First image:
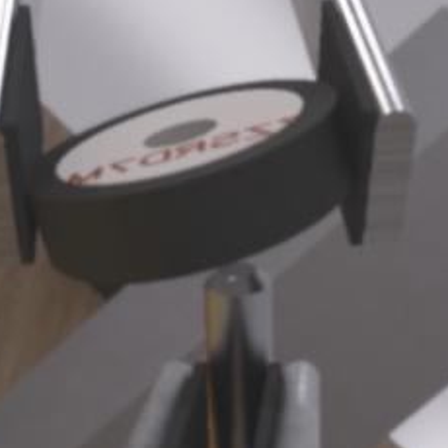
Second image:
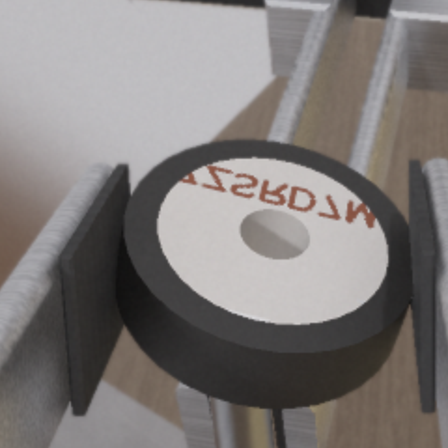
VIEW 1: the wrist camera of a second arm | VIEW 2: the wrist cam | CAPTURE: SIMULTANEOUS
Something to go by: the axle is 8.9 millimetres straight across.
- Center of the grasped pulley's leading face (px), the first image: [204, 213]
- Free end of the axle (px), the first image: [237, 268]
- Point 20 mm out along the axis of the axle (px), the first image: [234, 121]
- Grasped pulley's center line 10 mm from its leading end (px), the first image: [182, 140]
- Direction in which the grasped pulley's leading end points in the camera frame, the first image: [0.23, 0.90, 0.36]
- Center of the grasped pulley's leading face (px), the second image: [259, 291]
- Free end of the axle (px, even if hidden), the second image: [234, 341]
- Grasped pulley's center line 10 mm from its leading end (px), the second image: [273, 239]
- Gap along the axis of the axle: 8.4 mm
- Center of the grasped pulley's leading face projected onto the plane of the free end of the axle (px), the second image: [263, 334]
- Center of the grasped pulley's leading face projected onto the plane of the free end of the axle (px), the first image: [206, 274]
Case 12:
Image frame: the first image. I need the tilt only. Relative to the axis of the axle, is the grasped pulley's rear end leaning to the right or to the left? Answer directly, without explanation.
Left
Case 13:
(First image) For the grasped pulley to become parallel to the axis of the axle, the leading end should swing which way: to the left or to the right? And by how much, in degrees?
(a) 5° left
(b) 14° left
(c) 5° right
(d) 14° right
b
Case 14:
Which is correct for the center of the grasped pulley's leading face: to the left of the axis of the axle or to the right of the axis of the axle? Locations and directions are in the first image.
Left
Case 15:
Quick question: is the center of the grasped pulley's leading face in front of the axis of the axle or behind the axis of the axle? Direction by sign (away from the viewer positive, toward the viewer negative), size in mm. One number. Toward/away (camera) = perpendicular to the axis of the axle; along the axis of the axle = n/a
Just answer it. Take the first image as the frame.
-1.5
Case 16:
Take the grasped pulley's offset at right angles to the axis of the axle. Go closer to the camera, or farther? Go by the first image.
Farther.
